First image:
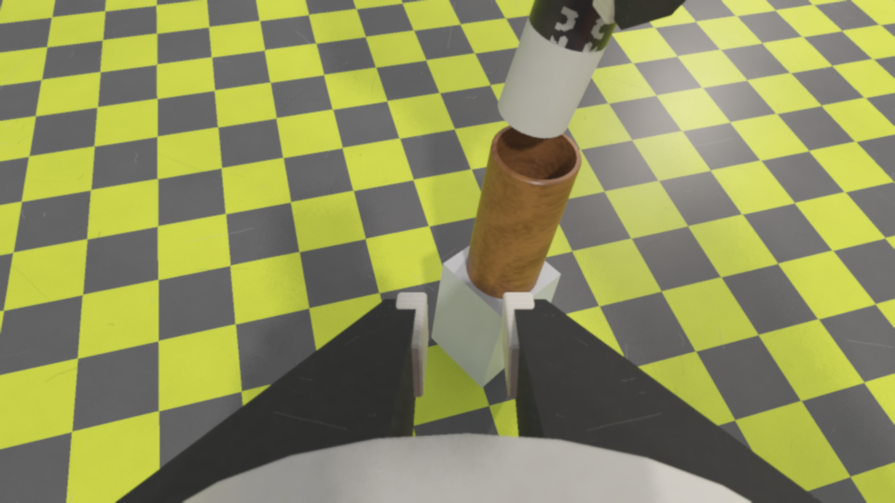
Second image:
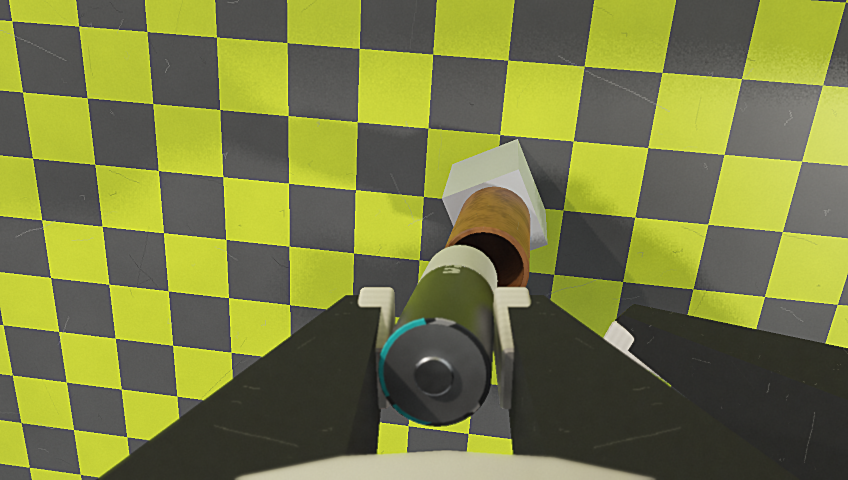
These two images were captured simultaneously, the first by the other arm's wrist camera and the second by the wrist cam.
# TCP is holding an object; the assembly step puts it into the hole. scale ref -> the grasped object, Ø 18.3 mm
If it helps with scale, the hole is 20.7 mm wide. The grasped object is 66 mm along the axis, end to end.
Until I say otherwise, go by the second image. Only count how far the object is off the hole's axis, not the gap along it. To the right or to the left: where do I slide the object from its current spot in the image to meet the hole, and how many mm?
To the right, 5 mm
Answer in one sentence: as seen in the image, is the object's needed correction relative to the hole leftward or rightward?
Its needed correction is rightward.
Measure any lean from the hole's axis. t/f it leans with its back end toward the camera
true
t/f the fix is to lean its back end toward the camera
false
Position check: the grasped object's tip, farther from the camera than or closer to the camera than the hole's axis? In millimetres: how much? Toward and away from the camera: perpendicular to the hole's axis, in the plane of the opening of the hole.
farther, 2 mm
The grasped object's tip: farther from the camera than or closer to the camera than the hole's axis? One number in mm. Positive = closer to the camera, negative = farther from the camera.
-2
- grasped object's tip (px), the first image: (532, 114)
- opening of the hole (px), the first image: (536, 151)
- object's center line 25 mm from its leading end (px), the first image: (570, 23)
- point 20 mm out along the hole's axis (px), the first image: (556, 84)
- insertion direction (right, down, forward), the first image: [-0.10, 0.62, 0.77]
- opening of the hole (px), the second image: (483, 270)
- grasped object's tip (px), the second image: (460, 280)
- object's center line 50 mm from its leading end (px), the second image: (442, 343)
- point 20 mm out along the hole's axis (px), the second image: (477, 298)
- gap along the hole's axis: 8 mm
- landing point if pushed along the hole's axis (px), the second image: (463, 270)
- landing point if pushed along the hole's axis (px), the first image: (526, 138)
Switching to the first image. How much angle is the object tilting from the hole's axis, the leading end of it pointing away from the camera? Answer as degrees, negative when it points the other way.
-2
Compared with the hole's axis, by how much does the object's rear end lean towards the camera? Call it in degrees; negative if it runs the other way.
-2
